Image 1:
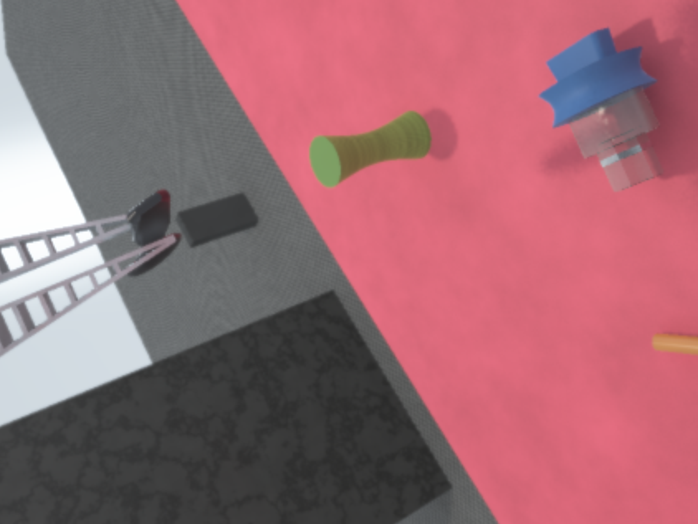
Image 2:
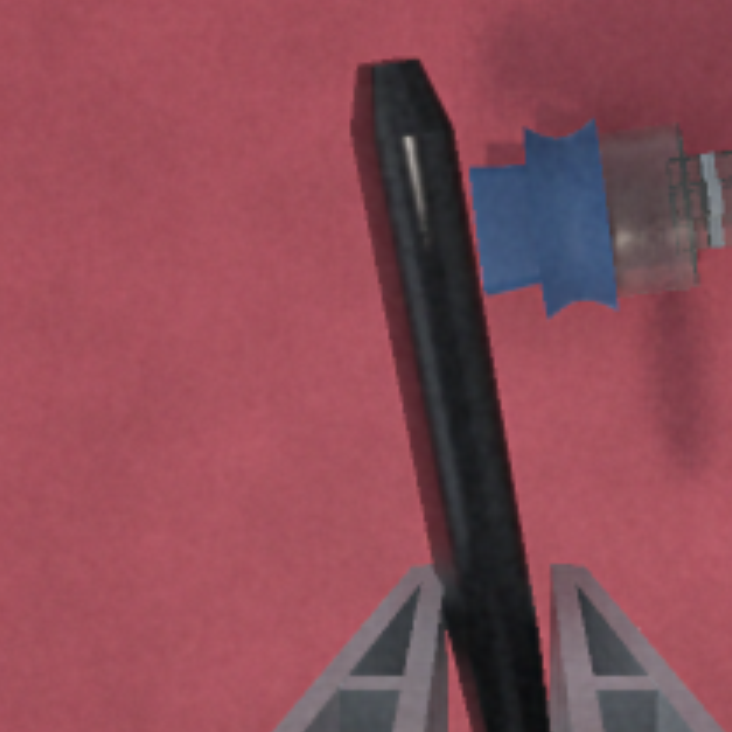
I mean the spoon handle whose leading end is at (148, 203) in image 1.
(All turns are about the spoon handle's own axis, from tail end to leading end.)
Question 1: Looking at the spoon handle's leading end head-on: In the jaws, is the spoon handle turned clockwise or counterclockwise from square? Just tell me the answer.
Counterclockwise

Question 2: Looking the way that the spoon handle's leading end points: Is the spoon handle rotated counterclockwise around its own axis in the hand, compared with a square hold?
No

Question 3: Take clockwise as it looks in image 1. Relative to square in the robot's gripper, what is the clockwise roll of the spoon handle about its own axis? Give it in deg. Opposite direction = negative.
-14
